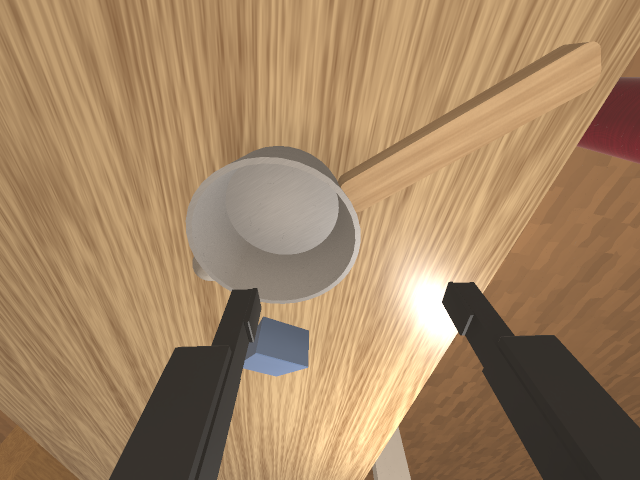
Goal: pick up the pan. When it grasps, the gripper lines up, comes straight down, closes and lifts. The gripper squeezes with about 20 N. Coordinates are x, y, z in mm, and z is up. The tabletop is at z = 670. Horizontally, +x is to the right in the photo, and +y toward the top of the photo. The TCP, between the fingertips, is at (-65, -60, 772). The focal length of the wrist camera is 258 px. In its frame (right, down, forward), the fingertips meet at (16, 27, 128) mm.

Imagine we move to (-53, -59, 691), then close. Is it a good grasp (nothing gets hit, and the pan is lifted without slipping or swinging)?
Yes
